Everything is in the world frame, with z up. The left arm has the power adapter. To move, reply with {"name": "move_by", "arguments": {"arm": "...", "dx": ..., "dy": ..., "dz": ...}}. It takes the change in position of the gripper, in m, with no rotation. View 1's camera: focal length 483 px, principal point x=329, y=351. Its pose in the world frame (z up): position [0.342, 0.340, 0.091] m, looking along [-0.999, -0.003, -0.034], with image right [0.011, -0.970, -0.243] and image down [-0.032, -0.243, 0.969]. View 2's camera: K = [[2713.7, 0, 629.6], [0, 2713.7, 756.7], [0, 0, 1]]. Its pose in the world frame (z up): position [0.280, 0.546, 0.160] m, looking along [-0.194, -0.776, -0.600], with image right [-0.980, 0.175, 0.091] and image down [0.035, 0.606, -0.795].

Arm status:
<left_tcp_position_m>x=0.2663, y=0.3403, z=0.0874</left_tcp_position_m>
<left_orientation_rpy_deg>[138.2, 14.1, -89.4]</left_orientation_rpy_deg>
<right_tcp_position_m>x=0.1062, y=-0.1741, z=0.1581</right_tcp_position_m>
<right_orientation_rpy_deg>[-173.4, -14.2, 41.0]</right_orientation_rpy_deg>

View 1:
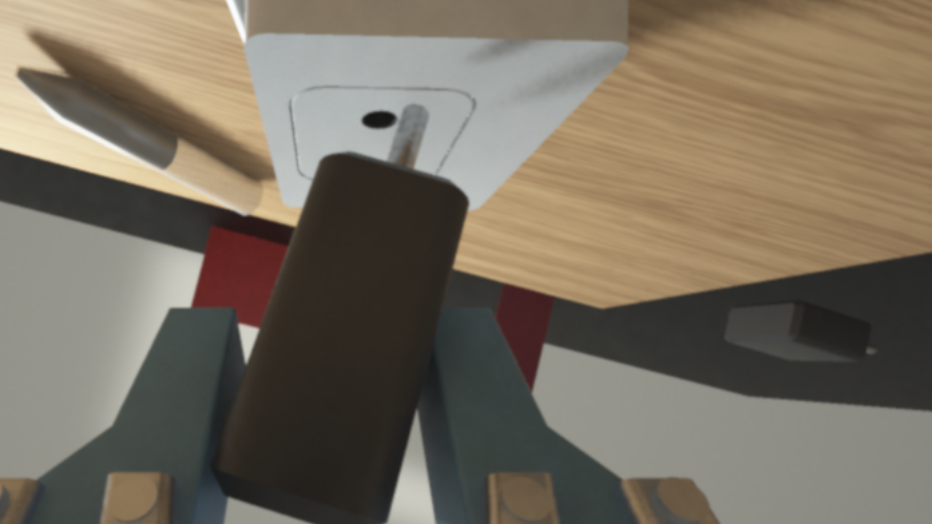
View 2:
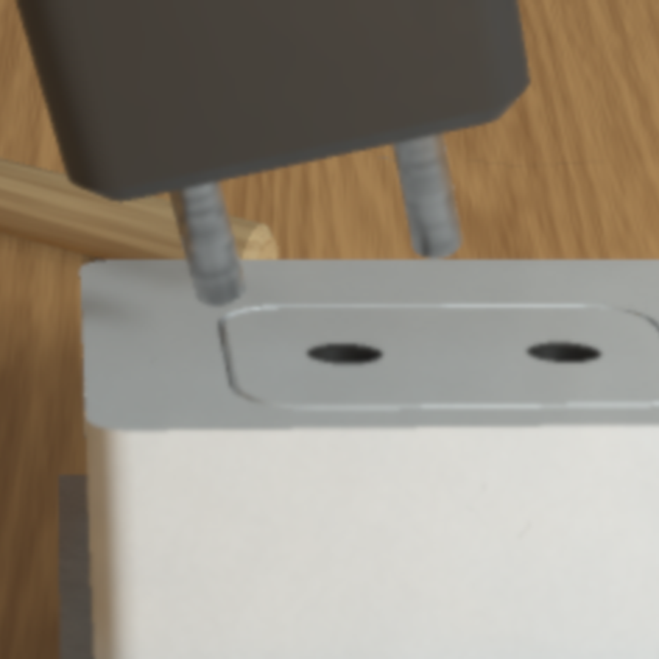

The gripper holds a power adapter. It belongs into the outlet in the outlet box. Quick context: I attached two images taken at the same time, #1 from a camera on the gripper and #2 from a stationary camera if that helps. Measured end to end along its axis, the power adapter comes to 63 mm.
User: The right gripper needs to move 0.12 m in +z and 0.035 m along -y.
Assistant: {"name": "move_by", "arguments": {"arm": "right", "dx": 0.0000, "dy": -0.0350, "dz": 0.1200}}
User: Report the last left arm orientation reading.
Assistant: [138.2, 14.1, -89.4]
